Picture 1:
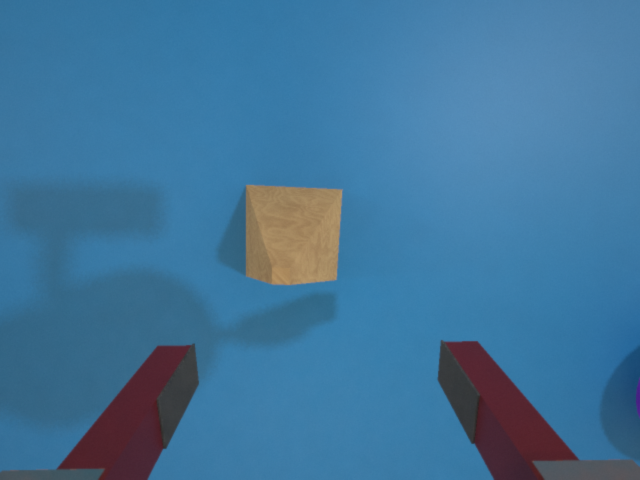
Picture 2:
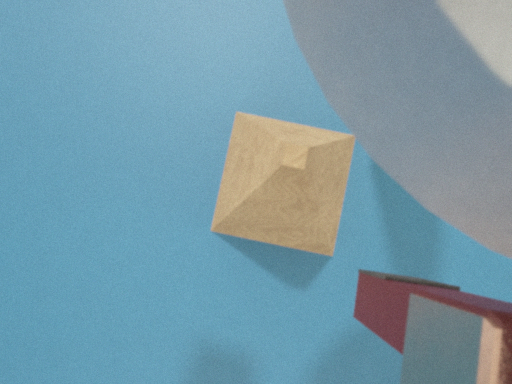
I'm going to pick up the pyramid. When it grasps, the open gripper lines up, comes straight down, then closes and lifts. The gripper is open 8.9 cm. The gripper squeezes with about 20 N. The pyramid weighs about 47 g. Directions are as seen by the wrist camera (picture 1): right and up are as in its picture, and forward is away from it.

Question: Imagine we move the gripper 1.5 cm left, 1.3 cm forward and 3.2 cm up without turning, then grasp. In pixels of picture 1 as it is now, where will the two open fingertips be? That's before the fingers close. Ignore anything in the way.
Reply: (172, 273) and (392, 270)

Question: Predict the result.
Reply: It's held firmly, and lifts cleanly.
